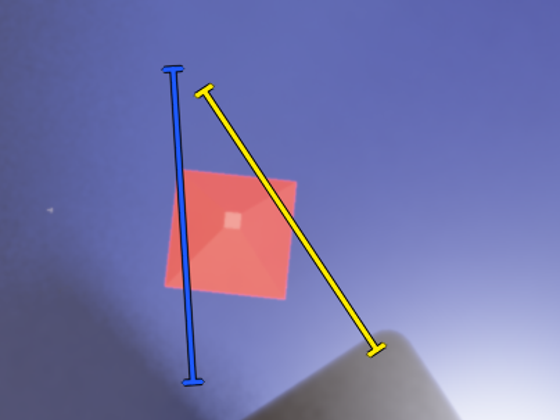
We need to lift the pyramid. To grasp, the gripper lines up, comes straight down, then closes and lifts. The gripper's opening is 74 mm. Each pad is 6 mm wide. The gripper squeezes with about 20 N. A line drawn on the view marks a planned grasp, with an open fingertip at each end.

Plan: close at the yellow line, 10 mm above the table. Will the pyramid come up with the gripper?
No
